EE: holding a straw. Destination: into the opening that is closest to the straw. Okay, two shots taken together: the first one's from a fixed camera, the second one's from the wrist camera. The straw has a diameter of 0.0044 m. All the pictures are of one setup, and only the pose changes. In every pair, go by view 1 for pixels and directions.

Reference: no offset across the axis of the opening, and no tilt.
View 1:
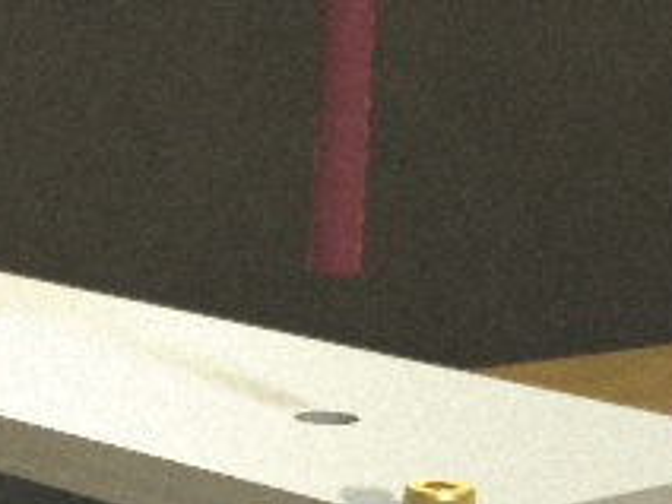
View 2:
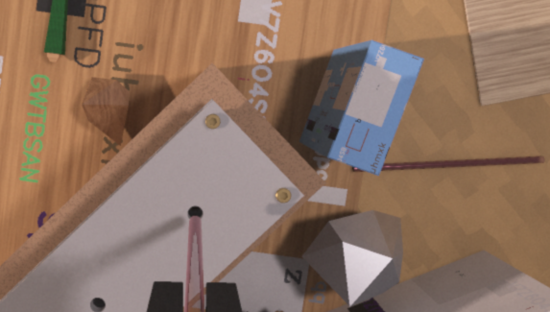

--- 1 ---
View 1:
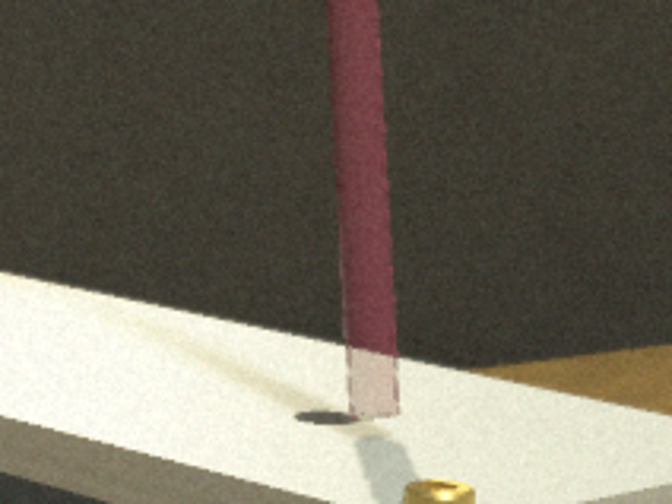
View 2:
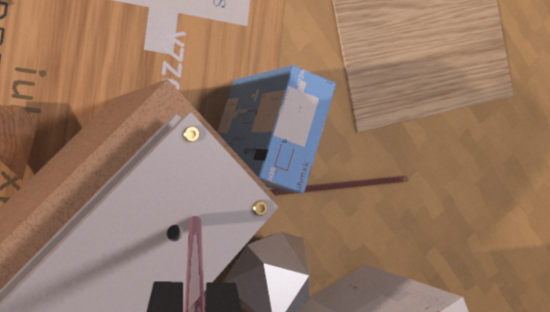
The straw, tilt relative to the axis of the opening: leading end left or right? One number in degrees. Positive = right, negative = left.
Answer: 6
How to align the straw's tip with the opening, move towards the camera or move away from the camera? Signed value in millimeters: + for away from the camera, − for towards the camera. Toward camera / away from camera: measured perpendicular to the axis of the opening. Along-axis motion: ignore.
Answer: 7
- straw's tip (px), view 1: [374, 416]
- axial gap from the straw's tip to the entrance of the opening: 2 mm

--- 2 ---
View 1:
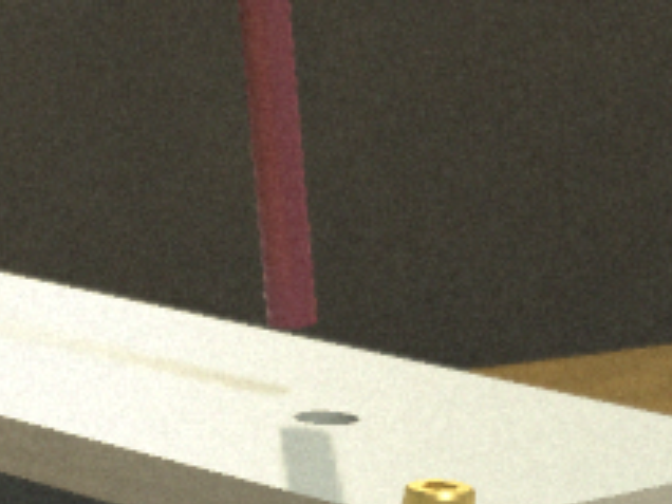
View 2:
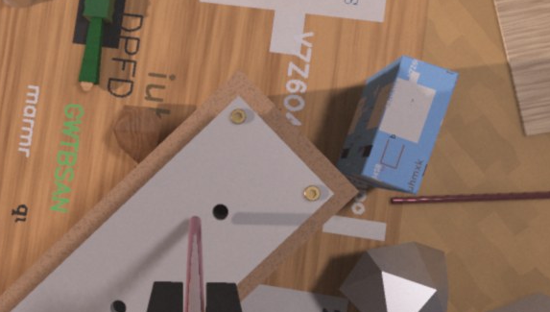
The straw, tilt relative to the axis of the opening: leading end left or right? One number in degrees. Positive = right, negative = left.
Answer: 8
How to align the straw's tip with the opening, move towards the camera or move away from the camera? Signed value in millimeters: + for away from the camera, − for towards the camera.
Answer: -8
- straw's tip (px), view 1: [292, 322]
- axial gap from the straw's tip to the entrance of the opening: 7 mm

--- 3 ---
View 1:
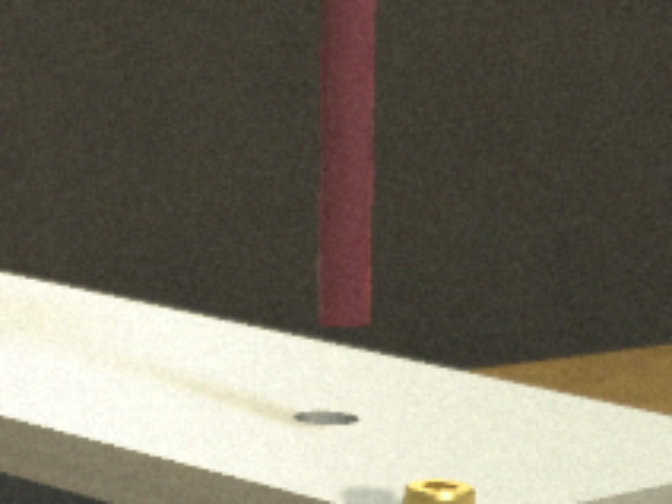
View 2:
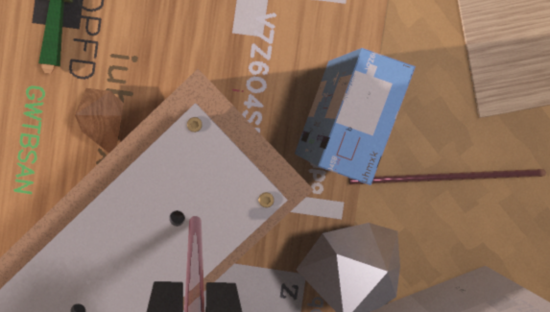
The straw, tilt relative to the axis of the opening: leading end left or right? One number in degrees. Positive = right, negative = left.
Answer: 2
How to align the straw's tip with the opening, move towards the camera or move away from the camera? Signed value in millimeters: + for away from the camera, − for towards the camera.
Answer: 7
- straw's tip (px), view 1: [343, 321]
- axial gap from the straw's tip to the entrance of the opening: 10 mm

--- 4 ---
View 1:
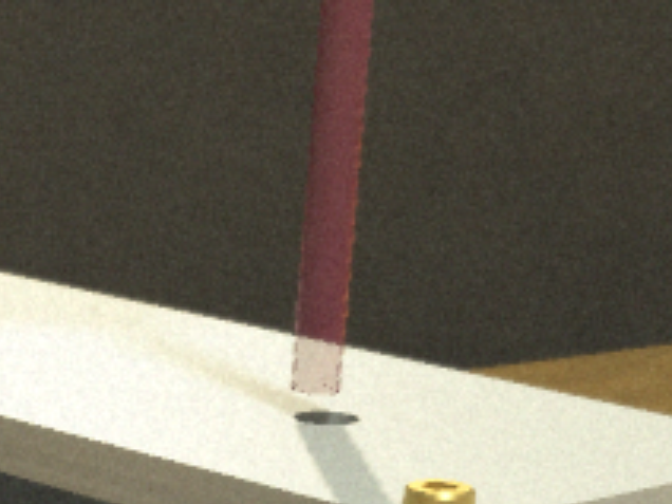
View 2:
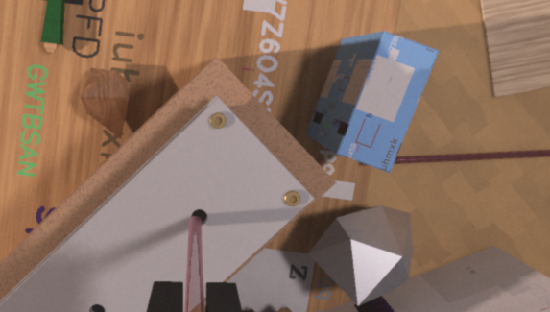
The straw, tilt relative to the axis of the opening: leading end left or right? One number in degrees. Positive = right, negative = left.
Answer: -2
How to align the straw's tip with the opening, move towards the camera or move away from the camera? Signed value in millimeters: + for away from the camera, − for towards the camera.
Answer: -1
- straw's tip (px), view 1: [315, 389]
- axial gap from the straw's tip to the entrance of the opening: 2 mm

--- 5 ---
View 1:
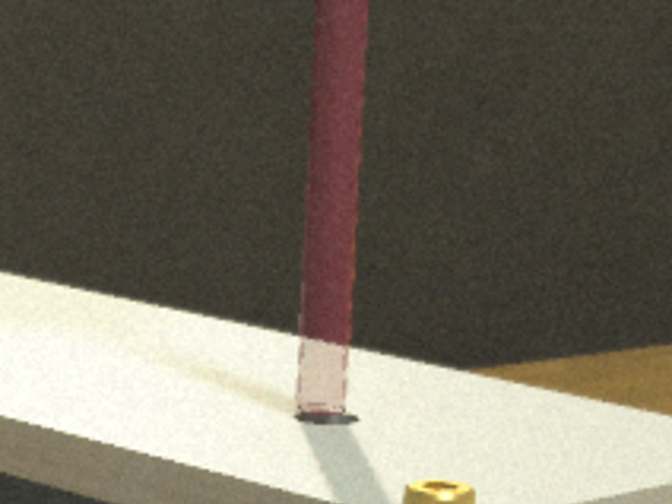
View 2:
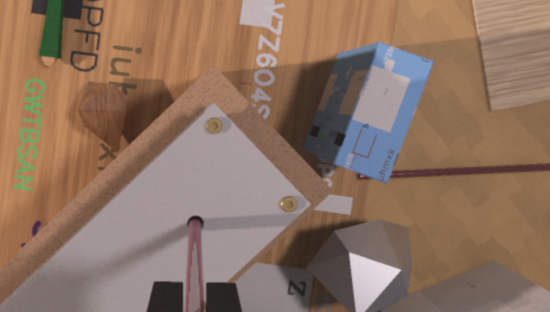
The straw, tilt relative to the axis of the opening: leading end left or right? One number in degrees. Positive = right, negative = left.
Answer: 0
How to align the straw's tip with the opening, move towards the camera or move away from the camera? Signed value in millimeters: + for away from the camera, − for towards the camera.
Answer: 0
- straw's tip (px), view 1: [320, 409]
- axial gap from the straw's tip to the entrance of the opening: 1 mm
